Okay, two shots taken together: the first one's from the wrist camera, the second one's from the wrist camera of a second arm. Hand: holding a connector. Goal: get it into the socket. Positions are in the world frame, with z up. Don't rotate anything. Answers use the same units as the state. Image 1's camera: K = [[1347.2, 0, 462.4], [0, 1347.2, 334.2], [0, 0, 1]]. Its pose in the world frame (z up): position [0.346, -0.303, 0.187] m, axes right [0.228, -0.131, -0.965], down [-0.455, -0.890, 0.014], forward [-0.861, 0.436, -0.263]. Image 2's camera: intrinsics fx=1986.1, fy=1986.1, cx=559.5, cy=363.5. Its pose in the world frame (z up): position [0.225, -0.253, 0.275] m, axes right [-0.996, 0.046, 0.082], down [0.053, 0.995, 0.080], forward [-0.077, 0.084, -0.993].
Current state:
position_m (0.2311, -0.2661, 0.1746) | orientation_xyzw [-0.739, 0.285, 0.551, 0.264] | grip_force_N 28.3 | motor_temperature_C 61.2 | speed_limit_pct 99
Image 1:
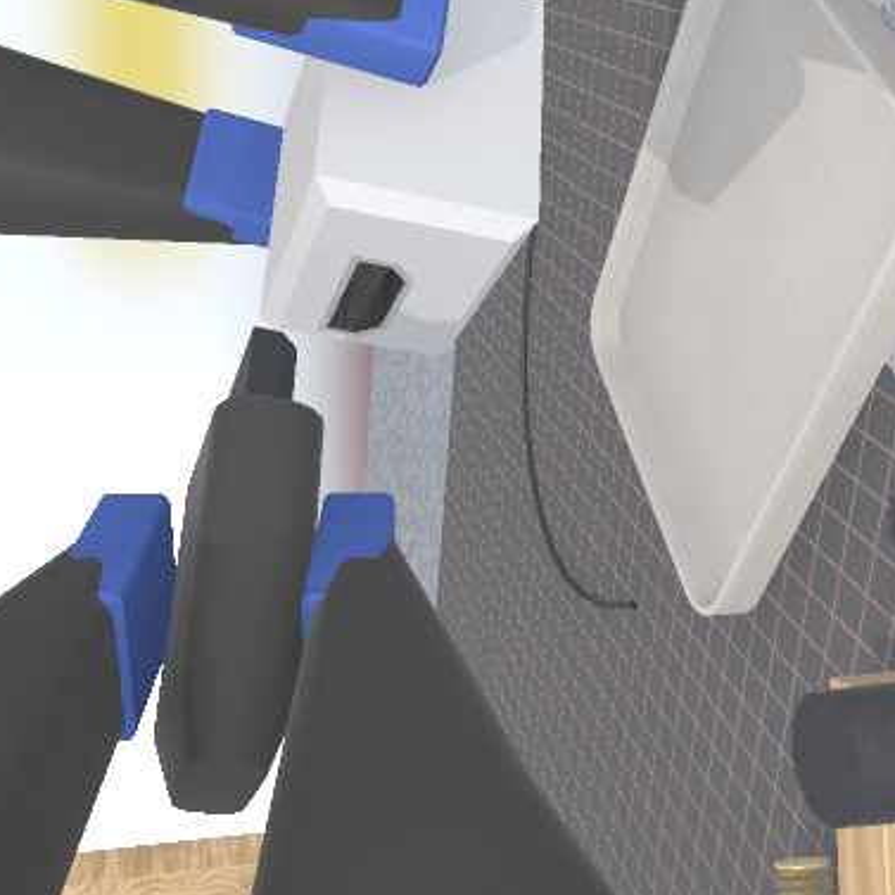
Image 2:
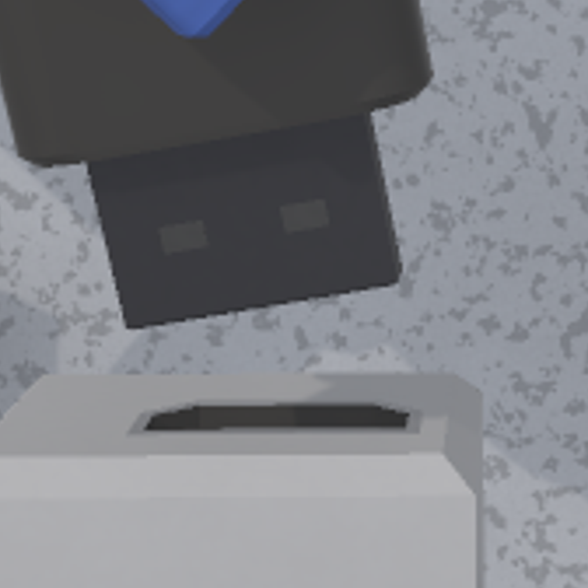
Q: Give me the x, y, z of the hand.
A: (0.2311, -0.2661, 0.1746)

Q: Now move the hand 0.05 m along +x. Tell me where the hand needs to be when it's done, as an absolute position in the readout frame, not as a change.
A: (0.2811, -0.2661, 0.1746)

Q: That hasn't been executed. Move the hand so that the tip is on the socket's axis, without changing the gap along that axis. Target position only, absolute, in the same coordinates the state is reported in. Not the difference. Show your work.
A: Now at (0.2311, -0.2661, 0.1746)
Move by (0.0002, -0.0016, -0.0091)
x: 0.2311 + 0.0002 = 0.2313
y: -0.2661 - 0.0016 = -0.2677
z: 0.1746 - 0.0091 = 0.1655
Answer: (0.2313, -0.2677, 0.1655)

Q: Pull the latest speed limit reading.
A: 99%
